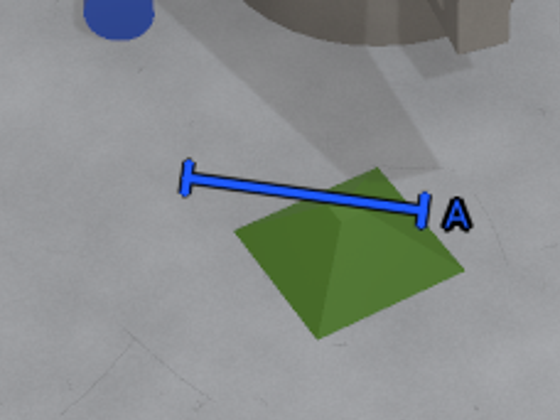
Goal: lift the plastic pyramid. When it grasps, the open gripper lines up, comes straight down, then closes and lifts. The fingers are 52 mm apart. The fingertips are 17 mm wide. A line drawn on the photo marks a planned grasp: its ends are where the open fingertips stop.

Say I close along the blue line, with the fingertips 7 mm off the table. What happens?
It slips out of the fingers as they lift.
